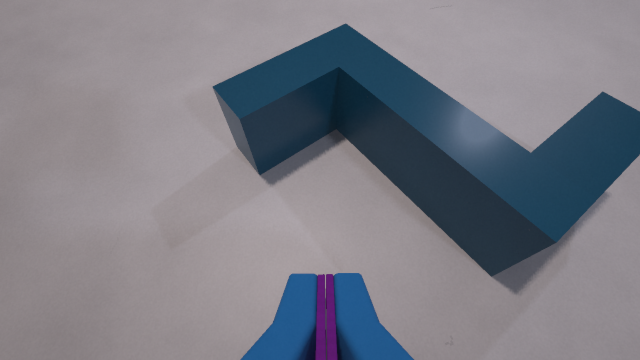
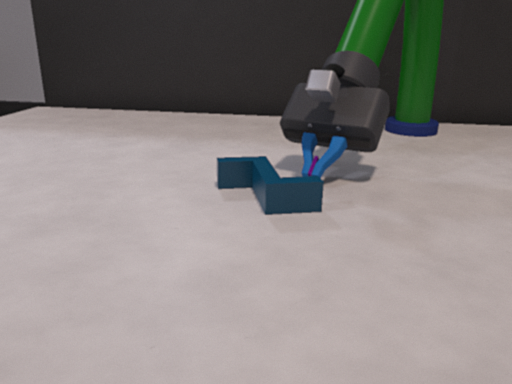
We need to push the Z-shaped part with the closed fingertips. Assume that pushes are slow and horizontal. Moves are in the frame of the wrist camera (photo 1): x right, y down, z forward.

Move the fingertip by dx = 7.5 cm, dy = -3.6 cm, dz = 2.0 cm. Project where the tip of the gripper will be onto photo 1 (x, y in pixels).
(547, 163)

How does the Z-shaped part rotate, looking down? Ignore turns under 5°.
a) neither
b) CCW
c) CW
b

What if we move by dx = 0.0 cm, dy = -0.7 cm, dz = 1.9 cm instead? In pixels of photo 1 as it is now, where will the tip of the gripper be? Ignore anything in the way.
(324, 248)
